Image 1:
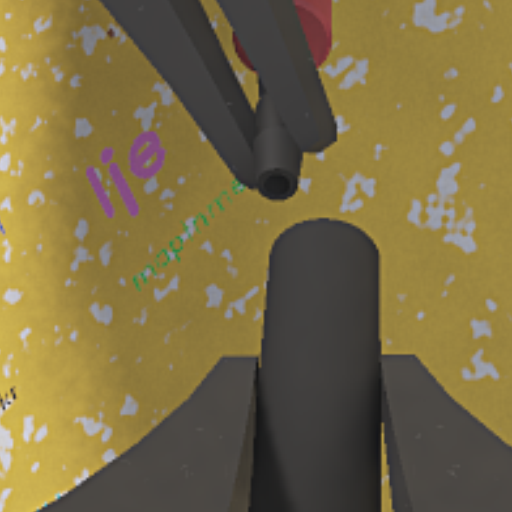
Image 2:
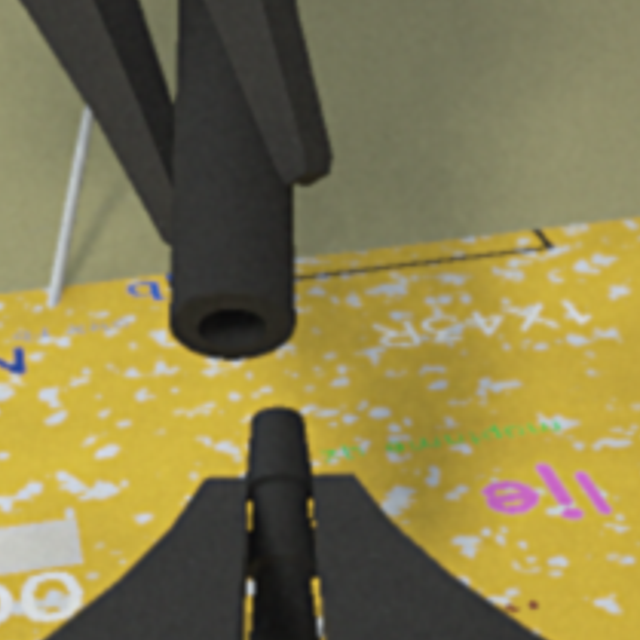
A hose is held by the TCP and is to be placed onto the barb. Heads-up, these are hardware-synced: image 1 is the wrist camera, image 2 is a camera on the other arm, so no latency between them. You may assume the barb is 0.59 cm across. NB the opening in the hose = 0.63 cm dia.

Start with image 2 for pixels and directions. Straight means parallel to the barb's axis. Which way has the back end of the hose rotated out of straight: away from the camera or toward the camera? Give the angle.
Toward the camera, 2°
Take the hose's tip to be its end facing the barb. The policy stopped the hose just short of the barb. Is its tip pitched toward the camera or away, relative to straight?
Its tip is pitched away from the camera.
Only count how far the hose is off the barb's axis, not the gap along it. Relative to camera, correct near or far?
Near
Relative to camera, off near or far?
Far
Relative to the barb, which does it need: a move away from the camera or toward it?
toward
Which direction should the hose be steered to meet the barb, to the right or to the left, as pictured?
It should be steered to the right.
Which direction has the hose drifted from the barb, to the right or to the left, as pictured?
It has drifted to the left.
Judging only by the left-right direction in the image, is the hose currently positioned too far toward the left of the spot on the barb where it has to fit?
Yes
